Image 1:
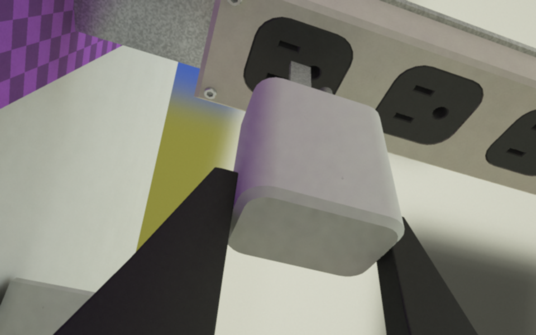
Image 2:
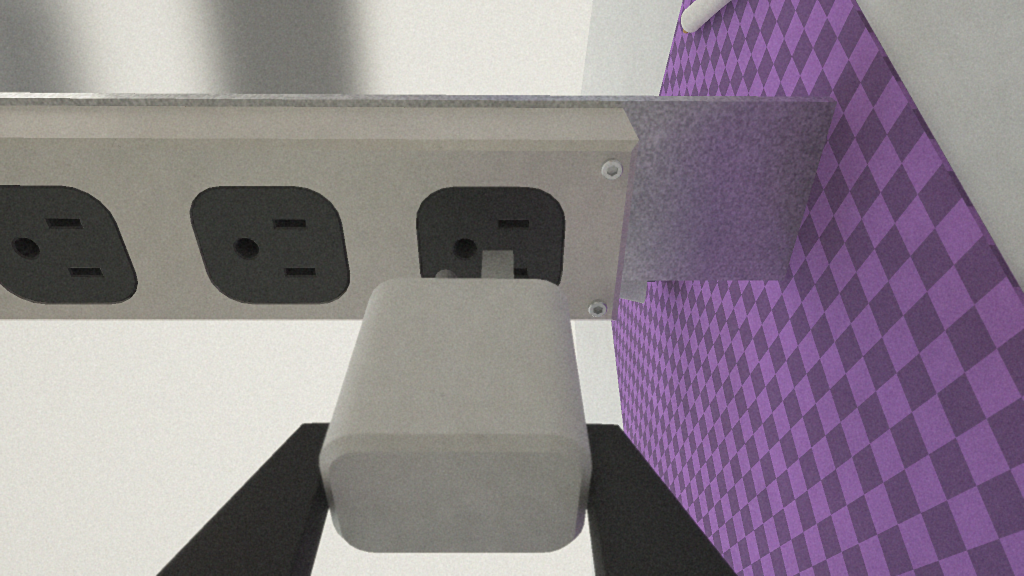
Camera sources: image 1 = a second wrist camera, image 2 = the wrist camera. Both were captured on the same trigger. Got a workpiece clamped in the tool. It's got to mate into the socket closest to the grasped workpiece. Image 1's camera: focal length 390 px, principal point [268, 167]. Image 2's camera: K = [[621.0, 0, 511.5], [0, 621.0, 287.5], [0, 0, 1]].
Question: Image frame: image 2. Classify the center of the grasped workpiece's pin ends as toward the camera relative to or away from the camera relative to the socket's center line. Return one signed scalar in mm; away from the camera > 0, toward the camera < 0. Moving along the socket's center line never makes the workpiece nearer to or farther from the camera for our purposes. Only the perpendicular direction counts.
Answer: 1
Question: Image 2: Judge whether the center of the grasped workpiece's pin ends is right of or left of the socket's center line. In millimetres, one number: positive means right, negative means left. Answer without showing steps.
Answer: -3
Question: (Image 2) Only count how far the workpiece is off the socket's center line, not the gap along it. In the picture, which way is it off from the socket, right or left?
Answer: left
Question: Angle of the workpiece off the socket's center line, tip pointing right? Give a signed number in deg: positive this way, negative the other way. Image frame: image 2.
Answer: 0
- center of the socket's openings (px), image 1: [296, 67]
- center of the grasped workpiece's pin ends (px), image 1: [307, 87]
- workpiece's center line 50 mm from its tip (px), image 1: [310, 212]
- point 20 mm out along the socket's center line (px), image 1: [296, 103]
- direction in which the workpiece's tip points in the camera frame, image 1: [0.06, -0.72, 0.69]
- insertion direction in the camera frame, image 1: [0.06, -0.72, 0.69]
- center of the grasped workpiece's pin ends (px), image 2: [473, 278]
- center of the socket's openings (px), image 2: [491, 249]
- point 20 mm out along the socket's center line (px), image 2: [489, 299]
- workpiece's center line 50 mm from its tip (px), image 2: [460, 461]
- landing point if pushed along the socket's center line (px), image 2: [475, 252]
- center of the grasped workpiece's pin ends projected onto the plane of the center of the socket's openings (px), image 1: [307, 68]
